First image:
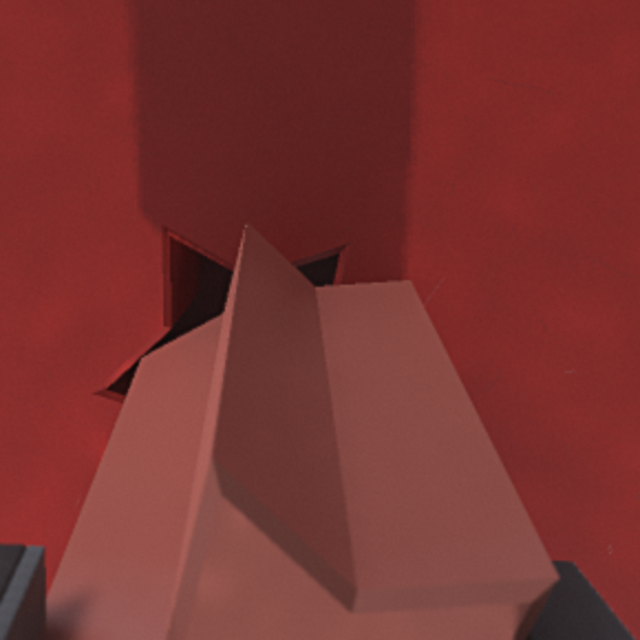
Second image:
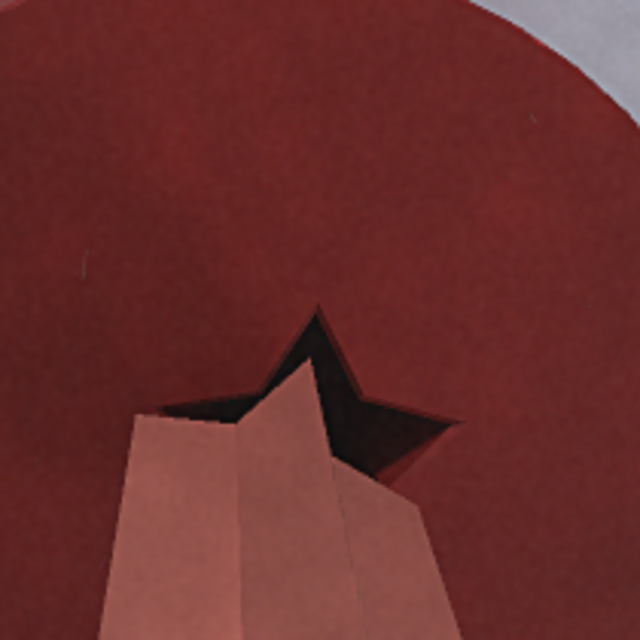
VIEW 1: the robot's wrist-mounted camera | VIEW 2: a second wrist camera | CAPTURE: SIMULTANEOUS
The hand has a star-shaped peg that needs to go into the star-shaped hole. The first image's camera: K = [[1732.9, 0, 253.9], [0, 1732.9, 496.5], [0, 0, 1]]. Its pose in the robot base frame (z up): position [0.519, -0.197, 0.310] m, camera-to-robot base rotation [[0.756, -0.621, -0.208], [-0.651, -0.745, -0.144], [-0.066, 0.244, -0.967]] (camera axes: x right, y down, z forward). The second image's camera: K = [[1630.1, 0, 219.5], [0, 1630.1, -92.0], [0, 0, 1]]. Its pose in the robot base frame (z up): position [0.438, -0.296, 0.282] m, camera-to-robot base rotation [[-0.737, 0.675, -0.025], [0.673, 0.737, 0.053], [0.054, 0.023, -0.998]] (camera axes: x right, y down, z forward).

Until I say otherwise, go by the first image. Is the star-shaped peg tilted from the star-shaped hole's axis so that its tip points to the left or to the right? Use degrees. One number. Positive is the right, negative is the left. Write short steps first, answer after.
Tip at (287,360)
50 mm back along its center line: (290,443)
If it were straight, that would be at (267,433)
The difference has a component of 23.0 px to the right
At about 8.64 px/mm, that's 23.0 / 8.64 = 2.7 mm
Its rear end leans asin(2.7 / 50) = 3° that way, so its tip points to the left
Answer: -3
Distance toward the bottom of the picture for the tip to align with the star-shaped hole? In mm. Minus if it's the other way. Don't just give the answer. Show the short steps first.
Tip at (287,360), star-shaped hole at (243,361)
Gap along the axis ≈ 8.1 mm
Pushed straight in, it lands at (290,351)
Its miss has a component of 10.4 px toward the top of the picture
Scale that way ≈ 6.68 px/mm
Offset = 10.4 / 6.68 = 1.6 mm
Answer: 1.6
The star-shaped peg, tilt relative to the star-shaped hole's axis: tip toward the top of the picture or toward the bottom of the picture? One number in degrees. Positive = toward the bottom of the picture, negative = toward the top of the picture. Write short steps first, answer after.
Tip at (287,360)
50 mm back along its center line: (290,443)
If it were straight, that would be at (267,433)
The difference has a component of 10.3 px toward the bottom of the picture
At about 8.46 px/mm, that's 10.3 / 8.46 = 1.2 mm
Its rear end leans asin(1.2 / 50) = 1° that way, so its tip points toward the top of the picture
Answer: -1
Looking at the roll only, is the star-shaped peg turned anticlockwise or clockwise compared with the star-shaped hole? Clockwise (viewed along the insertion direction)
clockwise
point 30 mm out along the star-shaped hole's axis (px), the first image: (226,399)
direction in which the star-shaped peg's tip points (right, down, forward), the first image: [0.01, -0.27, 0.96]
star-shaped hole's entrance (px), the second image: (306,466)
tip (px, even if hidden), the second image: (261,502)
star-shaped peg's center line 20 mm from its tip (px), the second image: (265,562)
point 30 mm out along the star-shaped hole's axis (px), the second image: (332,556)
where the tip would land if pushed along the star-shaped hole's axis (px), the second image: (257,480)
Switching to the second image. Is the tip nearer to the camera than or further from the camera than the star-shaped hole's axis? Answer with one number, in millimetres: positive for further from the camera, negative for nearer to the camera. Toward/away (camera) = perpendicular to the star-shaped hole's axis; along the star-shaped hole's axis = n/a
0.1
